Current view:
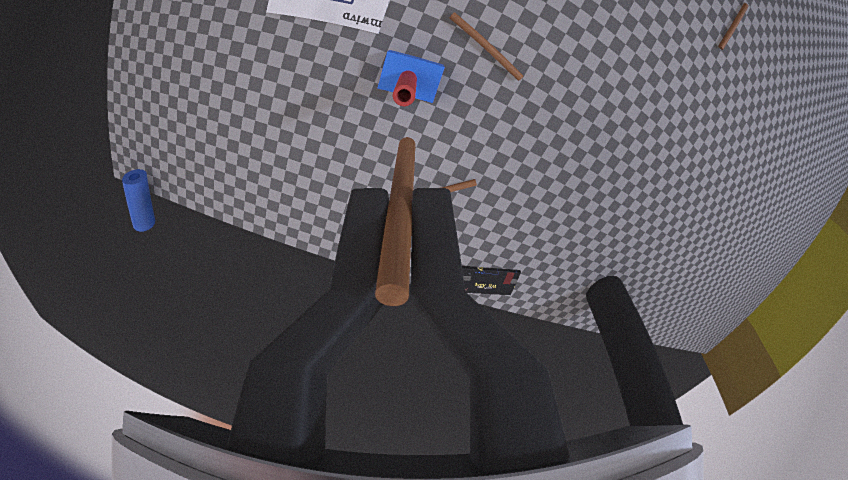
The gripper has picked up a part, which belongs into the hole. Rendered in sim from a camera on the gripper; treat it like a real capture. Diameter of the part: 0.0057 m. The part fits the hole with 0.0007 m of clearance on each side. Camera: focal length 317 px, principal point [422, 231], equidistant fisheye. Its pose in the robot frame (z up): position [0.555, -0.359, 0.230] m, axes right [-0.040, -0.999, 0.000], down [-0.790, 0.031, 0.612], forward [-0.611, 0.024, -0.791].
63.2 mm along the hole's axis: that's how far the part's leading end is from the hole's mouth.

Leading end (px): [407, 144]
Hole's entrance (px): [403, 95]
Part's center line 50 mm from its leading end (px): [397, 236]
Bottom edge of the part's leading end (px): [407, 152]
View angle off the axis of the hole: 14°
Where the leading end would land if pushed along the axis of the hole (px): [412, 100]
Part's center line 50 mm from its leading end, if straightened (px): [397, 236]
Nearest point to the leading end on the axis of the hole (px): [394, 138]
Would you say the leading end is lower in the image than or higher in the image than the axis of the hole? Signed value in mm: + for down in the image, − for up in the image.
2.6
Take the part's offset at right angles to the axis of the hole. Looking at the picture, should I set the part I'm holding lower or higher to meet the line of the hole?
higher
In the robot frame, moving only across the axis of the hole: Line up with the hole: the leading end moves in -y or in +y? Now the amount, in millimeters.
+y, 4.2 mm
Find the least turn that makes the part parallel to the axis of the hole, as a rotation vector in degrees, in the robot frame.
[0, 0, 0]
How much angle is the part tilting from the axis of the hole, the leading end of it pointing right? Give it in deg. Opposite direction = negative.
0
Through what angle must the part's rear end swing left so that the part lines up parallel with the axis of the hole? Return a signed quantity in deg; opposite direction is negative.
0
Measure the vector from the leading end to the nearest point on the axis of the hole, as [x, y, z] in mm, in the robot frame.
[2.8, 4.2, 0.0]
